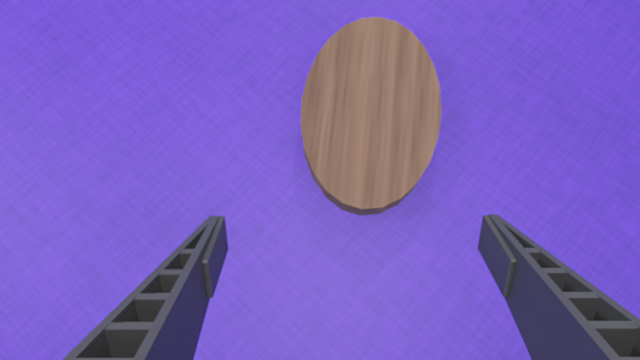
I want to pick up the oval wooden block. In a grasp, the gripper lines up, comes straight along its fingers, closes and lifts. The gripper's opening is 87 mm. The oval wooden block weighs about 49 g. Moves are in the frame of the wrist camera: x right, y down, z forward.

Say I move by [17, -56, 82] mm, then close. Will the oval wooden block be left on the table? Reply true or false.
true
